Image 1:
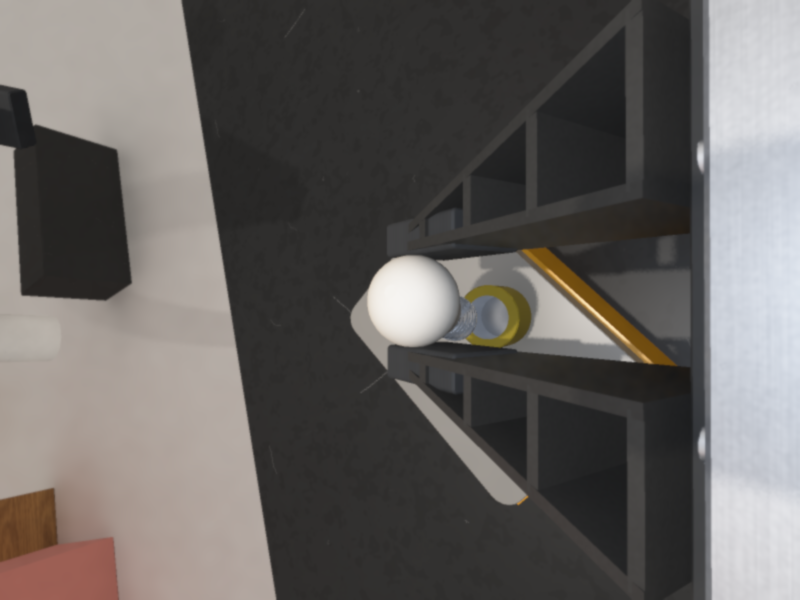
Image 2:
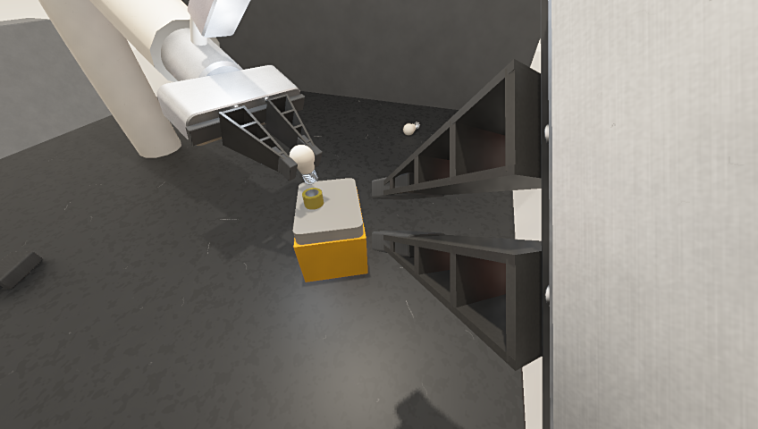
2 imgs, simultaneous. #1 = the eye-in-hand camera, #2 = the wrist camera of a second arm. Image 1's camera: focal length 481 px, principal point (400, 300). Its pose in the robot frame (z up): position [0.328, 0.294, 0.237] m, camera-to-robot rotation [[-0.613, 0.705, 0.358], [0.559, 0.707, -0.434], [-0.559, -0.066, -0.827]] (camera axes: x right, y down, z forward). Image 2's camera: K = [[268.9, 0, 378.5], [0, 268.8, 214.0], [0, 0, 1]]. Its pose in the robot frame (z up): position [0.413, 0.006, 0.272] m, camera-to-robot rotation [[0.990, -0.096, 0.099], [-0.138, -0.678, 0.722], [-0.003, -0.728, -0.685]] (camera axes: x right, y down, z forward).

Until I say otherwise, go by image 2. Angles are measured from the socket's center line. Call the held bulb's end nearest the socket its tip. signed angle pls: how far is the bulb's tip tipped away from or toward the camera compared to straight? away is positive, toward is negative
+6°
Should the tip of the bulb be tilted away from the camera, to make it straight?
No
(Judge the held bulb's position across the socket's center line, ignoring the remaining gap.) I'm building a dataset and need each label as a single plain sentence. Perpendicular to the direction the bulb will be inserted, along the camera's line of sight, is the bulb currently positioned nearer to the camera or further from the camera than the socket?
It is positioned nearer to the camera.
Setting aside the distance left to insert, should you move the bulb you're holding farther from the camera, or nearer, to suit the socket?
Farther
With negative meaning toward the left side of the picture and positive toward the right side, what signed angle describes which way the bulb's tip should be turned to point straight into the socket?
-9°
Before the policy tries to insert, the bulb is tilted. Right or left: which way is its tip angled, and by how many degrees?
Right, 9 degrees
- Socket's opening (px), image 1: (487, 317)
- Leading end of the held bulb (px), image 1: (456, 319)
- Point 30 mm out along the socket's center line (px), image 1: (450, 320)
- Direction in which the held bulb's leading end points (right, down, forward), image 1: [0.48, 0.20, 0.85]
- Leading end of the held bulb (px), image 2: (311, 180)
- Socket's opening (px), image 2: (311, 192)
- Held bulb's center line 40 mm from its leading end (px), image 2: (298, 147)
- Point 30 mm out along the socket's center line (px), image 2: (307, 168)
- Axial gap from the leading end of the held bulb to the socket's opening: 16.7 mm
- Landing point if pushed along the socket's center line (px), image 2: (314, 193)
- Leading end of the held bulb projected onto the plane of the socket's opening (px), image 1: (476, 317)
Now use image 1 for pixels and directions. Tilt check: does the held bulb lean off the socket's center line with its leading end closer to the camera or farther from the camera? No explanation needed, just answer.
Farther
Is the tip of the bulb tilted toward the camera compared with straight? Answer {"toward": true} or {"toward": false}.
{"toward": false}
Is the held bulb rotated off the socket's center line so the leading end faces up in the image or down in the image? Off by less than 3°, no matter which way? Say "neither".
Down
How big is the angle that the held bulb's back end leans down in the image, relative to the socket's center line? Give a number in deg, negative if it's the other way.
-11
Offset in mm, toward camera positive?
-3.7 mm
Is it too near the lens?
No
